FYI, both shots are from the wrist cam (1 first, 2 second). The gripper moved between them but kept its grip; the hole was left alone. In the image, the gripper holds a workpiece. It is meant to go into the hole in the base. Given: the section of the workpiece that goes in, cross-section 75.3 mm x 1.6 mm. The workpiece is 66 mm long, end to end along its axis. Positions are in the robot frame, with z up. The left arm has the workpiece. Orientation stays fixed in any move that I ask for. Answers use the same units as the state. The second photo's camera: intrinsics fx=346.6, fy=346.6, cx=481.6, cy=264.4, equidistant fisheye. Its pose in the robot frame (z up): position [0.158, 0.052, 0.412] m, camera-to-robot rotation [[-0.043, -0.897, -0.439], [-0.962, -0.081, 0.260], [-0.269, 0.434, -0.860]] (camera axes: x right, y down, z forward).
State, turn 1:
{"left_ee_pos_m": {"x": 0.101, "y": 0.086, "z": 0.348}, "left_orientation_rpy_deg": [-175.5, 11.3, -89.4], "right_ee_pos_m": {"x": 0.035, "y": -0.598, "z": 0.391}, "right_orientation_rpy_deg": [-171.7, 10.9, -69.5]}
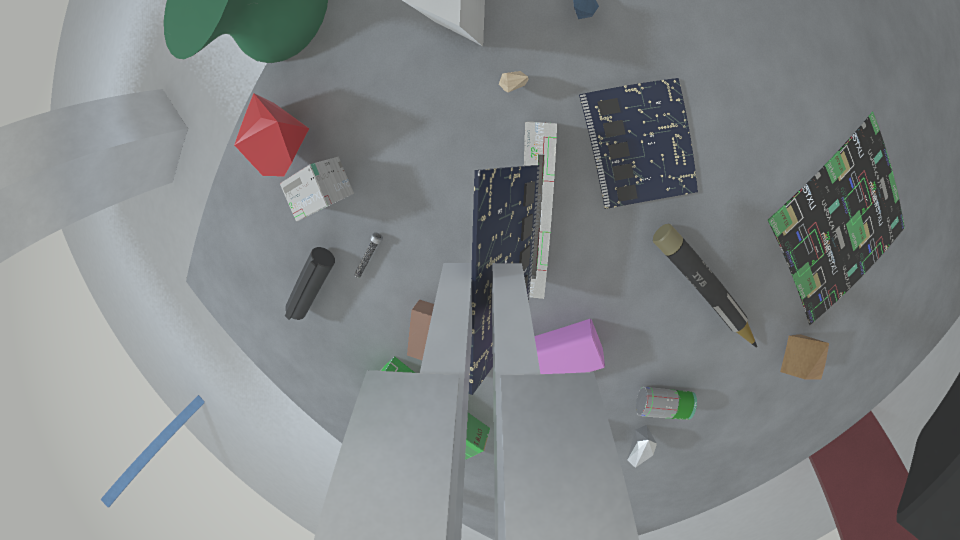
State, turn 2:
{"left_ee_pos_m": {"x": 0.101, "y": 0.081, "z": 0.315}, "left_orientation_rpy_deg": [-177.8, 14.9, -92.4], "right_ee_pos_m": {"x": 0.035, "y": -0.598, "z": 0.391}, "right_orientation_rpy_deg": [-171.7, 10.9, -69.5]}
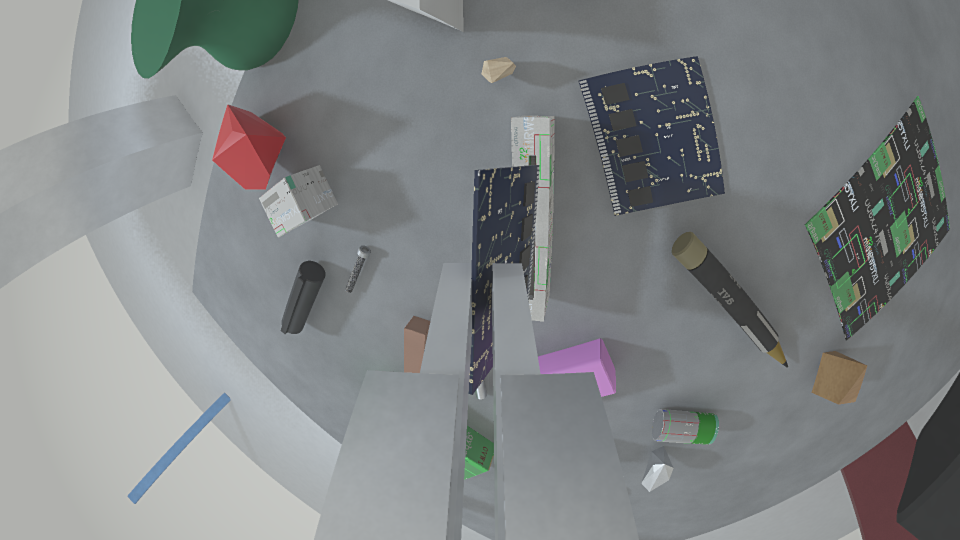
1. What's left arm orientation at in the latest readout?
[-177.8, 14.9, -92.4]

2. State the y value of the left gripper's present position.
0.081 m
